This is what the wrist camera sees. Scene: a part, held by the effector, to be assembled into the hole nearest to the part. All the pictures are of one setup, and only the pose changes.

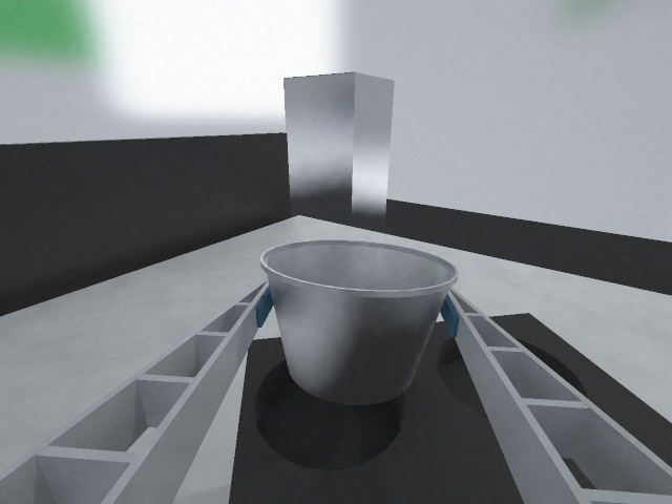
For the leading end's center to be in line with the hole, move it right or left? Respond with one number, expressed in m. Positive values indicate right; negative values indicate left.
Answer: -0.0086
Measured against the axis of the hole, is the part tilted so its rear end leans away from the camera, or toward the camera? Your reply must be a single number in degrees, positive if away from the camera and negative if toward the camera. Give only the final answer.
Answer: 10
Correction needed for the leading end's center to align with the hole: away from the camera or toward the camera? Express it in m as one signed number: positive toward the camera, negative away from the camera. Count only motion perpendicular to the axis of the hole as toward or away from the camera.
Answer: 0.0067
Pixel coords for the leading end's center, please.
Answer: (350, 362)

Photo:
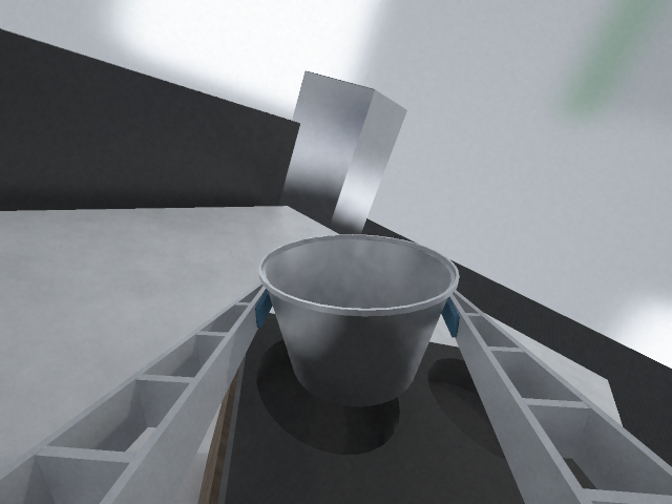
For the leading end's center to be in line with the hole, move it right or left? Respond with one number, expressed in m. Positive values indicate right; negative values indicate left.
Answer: -0.0054
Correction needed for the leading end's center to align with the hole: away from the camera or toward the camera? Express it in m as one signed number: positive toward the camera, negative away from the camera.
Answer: 0.0092
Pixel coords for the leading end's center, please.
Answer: (353, 359)

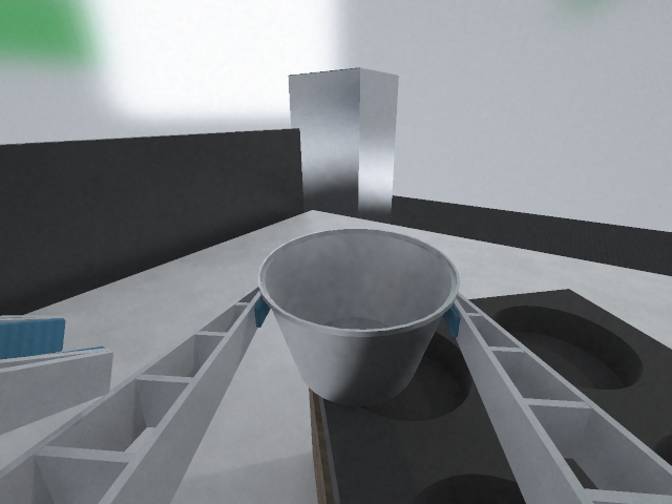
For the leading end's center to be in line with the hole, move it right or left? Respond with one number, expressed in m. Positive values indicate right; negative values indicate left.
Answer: 0.0200
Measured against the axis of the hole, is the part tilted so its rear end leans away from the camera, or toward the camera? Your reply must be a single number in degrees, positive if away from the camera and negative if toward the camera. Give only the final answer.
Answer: -4
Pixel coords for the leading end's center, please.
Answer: (355, 354)

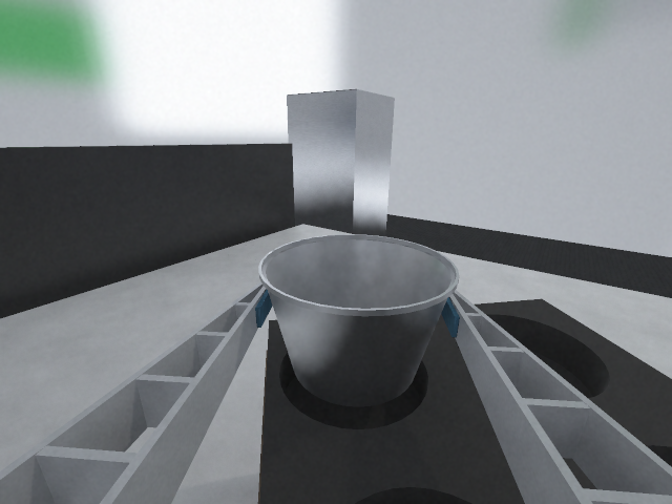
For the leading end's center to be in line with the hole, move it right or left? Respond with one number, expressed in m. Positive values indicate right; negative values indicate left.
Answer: -0.0001
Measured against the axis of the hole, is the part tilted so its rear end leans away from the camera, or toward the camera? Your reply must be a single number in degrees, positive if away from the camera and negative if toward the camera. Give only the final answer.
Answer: 0
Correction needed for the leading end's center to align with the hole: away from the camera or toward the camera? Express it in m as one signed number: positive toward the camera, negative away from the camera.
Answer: 0.0037
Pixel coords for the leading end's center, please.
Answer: (353, 359)

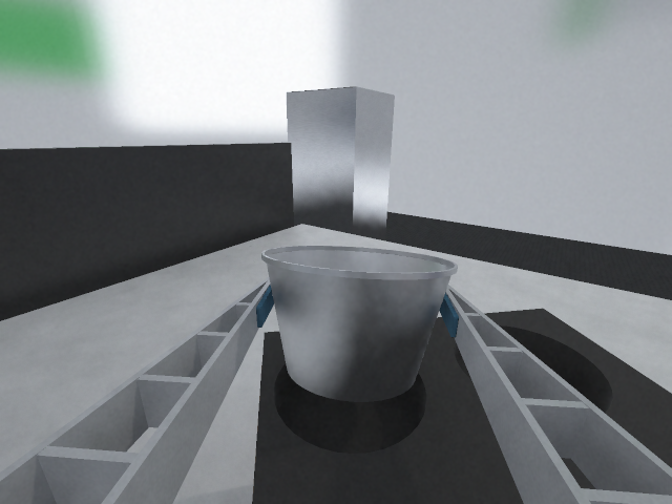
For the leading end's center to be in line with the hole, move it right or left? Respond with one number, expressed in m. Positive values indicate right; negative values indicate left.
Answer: -0.0002
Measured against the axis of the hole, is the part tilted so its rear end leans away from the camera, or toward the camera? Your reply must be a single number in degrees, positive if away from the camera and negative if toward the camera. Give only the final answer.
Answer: 14
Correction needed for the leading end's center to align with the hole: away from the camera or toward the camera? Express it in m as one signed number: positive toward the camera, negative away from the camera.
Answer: 0.0021
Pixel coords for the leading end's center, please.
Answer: (350, 365)

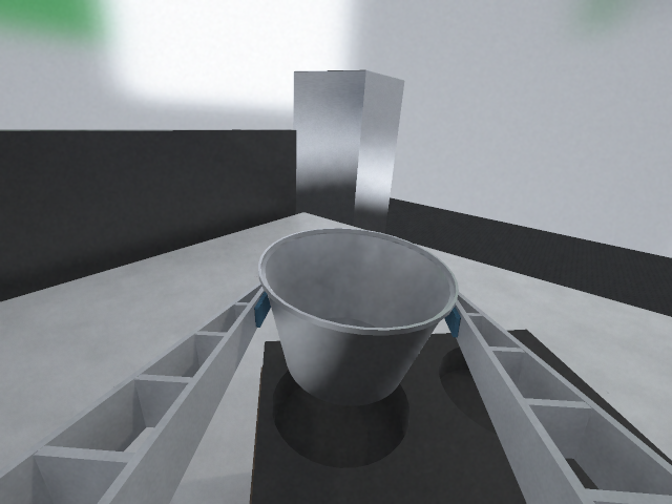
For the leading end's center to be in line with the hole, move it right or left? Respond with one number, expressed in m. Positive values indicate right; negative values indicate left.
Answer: -0.0001
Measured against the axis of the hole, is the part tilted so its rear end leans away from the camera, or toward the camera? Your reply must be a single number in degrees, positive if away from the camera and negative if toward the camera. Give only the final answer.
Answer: -3
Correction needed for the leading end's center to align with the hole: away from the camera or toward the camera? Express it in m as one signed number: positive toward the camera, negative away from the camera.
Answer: 0.0058
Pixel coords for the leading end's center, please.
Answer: (345, 354)

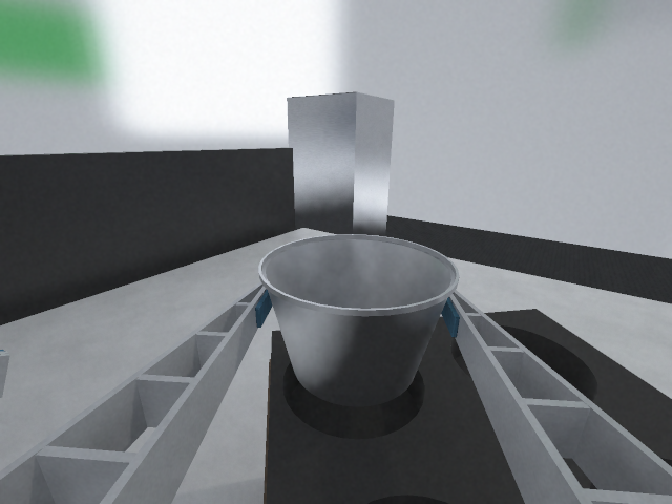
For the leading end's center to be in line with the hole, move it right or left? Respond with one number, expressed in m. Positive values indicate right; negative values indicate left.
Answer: 0.0000
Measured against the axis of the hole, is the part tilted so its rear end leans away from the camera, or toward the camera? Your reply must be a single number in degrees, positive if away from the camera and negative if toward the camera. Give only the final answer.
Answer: 0
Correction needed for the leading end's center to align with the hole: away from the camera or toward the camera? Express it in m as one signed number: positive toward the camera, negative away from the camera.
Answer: 0.0000
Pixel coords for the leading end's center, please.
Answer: (353, 359)
